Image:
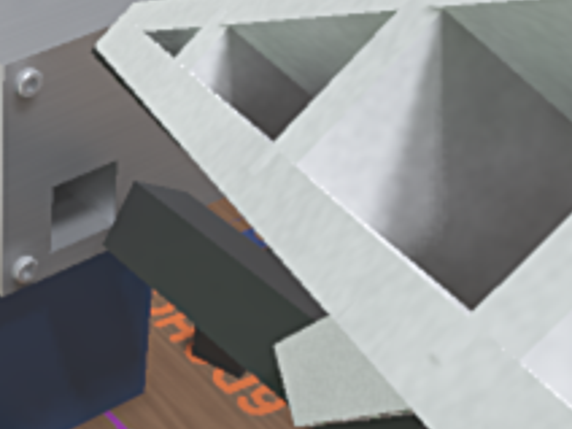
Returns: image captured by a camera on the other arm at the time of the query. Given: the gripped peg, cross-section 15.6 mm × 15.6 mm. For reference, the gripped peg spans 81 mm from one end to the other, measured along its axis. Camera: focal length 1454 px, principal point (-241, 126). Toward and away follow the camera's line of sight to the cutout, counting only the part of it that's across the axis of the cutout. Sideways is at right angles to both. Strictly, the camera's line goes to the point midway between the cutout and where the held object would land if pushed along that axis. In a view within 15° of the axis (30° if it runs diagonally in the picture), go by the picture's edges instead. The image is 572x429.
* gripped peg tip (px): (144, 217)
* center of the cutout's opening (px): (83, 206)
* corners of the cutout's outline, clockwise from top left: (52, 187), (117, 159), (113, 225), (50, 253)
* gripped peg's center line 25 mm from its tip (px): (220, 279)
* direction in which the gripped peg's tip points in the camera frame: [-0.39, -0.44, 0.81]
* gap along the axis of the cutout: 10.7 mm
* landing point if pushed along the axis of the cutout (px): (110, 193)

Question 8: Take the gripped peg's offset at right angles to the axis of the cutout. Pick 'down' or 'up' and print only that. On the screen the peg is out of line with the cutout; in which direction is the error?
up

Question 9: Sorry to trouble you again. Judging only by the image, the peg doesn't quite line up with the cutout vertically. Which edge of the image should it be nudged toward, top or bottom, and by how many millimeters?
Bottom, 5.6 mm

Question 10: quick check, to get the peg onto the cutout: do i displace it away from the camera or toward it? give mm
toward the camera, 4.7 mm

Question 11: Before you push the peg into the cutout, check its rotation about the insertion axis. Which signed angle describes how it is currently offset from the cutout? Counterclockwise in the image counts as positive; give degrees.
-29°

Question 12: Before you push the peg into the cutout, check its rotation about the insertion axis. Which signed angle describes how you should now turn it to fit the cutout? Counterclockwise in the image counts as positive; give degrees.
+29°

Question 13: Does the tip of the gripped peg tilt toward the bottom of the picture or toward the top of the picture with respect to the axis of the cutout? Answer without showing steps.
up

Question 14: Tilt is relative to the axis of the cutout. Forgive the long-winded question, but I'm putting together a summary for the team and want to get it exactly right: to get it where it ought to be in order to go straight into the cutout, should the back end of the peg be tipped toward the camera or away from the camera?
Away

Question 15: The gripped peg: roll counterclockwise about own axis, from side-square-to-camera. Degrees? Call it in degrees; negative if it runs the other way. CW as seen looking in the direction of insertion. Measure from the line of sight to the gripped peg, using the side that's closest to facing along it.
19
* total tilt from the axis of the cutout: 6 degrees
